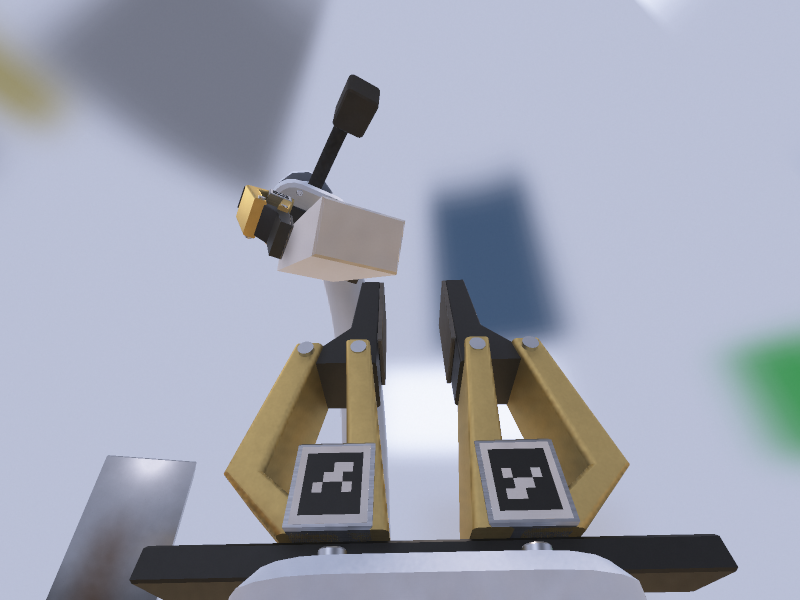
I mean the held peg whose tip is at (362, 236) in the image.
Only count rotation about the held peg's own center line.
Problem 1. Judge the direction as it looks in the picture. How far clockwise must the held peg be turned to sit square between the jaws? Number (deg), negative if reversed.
7

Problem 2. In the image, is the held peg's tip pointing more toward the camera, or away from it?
Toward

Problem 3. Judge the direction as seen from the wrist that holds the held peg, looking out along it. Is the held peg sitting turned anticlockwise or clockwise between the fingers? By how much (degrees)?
Clockwise, 7°
